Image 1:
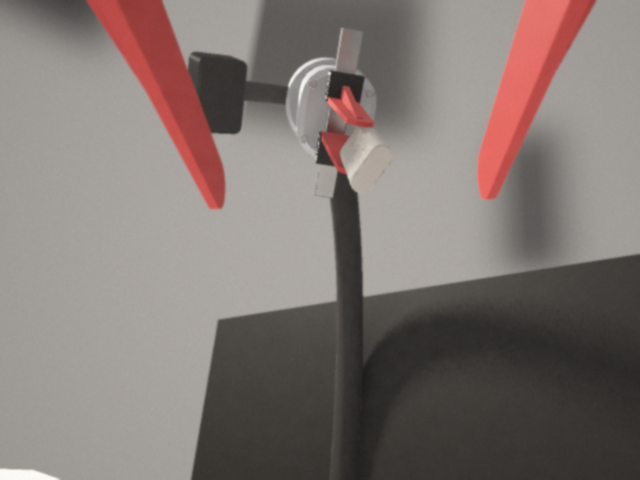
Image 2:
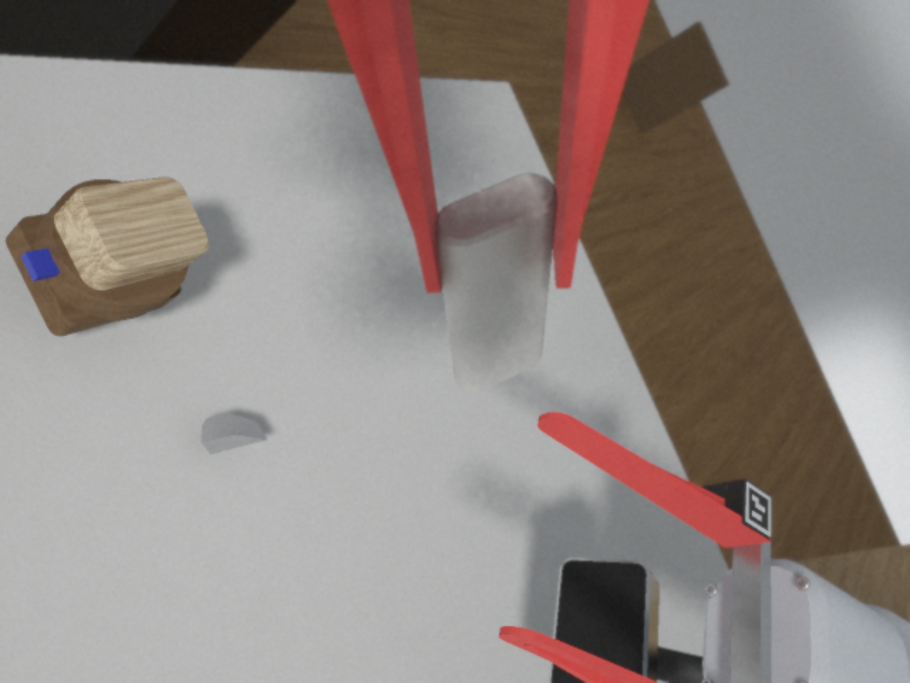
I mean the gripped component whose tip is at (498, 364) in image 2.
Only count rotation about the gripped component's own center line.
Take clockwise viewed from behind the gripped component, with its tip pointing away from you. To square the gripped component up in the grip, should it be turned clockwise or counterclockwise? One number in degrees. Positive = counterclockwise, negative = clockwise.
-26
